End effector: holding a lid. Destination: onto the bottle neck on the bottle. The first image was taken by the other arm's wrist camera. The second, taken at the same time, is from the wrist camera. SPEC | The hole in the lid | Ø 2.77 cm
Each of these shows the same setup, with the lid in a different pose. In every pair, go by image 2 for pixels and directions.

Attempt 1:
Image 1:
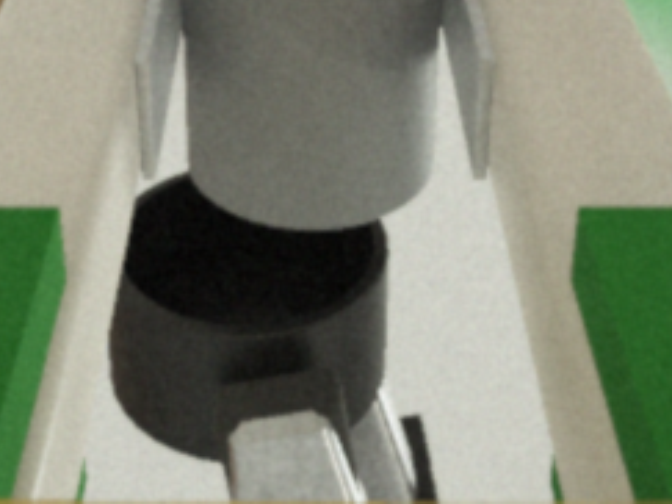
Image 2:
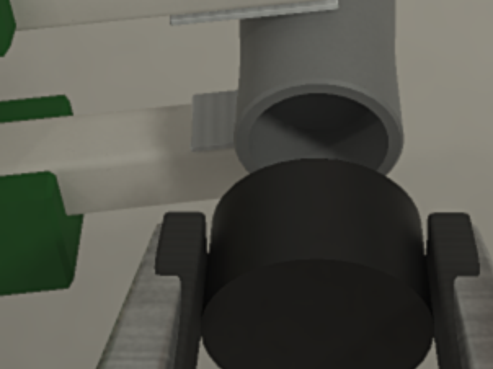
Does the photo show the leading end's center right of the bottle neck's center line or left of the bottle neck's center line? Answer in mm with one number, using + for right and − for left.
-0.4

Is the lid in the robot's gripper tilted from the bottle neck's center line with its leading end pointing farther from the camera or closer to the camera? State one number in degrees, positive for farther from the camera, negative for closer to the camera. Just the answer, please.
0

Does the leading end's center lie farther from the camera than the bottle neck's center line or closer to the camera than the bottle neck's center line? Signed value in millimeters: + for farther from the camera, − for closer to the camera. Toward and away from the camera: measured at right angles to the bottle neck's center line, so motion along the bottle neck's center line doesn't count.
6.9

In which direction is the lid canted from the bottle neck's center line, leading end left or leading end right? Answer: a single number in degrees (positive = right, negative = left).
0
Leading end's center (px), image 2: [316, 229]

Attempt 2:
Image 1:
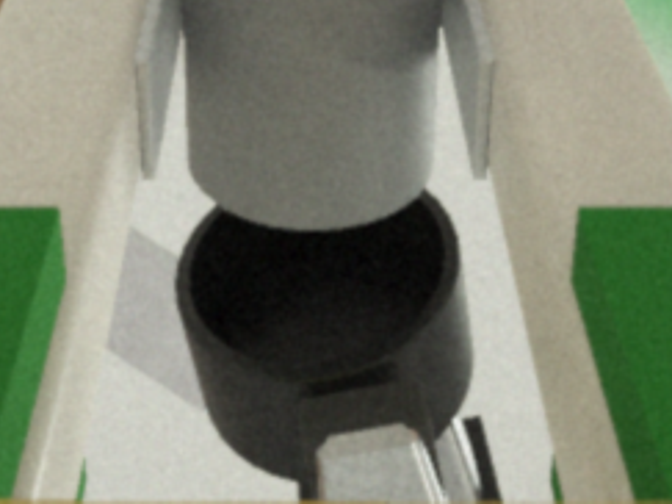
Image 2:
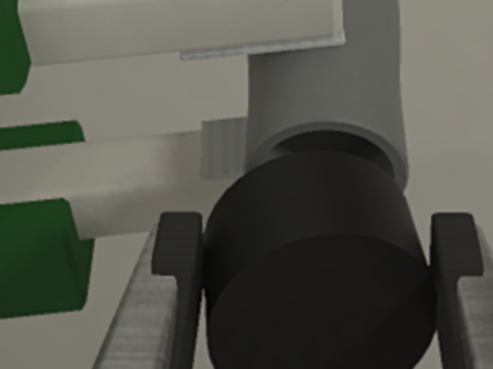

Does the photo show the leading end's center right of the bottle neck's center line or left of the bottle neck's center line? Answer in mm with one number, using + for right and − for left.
-2.8

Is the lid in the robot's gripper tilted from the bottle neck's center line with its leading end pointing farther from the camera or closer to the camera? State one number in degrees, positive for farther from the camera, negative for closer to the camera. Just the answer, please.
10

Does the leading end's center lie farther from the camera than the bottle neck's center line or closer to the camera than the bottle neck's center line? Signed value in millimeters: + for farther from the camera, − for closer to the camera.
-0.5

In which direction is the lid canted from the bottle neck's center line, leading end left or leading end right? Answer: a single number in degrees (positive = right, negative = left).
-8
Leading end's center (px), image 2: [307, 235]

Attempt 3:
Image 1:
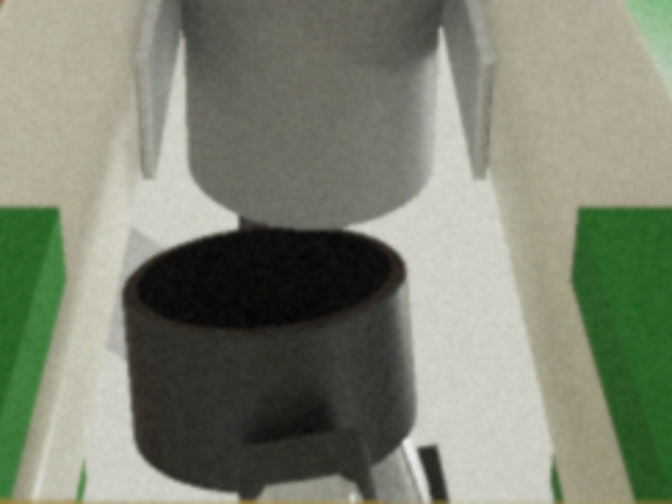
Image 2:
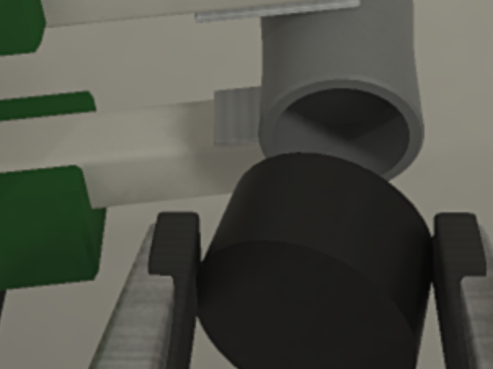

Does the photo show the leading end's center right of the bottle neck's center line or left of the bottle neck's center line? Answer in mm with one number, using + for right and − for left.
-2.0

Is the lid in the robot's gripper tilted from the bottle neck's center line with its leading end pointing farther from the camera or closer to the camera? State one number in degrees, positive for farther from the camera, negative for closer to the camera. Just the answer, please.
4

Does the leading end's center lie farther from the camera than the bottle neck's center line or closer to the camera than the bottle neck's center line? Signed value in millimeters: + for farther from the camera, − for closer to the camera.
4.9

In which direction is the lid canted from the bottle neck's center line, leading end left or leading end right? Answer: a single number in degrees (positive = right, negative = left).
16
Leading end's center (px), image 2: [330, 233]
